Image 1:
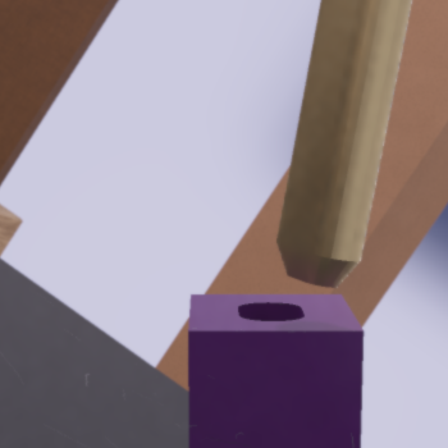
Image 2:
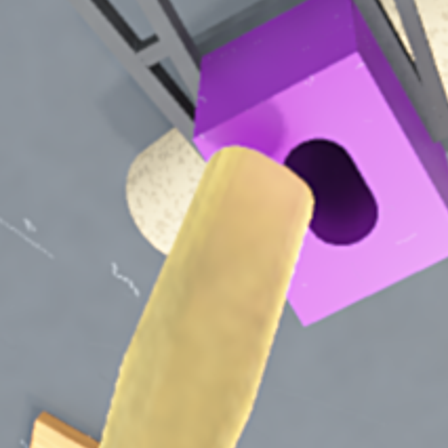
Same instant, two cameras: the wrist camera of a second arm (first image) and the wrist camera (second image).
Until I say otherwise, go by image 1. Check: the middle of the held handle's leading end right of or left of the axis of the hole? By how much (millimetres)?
Right, 5.5 mm

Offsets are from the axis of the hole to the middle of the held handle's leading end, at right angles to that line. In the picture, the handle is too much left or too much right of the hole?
Too much right

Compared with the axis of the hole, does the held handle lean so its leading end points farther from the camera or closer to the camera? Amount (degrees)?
Closer, 1°

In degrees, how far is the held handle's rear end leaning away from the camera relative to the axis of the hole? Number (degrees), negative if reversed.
1

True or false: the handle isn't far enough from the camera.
True

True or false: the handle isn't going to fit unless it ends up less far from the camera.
False

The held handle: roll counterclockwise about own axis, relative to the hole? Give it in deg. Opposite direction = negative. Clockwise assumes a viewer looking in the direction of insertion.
31
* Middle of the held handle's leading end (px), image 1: [312, 280]
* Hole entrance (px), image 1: [270, 311]
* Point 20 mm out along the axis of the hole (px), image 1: [272, 163]
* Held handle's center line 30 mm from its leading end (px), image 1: [356, 47]
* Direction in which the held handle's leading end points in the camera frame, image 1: [-0.17, 0.97, 0.20]
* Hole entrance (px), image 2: [330, 192]
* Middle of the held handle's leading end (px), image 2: [263, 175]
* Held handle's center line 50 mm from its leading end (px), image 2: [187, 382]
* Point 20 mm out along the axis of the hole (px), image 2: [334, 252]
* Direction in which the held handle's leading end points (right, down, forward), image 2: [0.28, -0.43, 0.86]
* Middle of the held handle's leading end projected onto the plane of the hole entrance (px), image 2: [263, 160]
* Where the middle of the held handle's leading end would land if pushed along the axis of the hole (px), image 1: [311, 321]
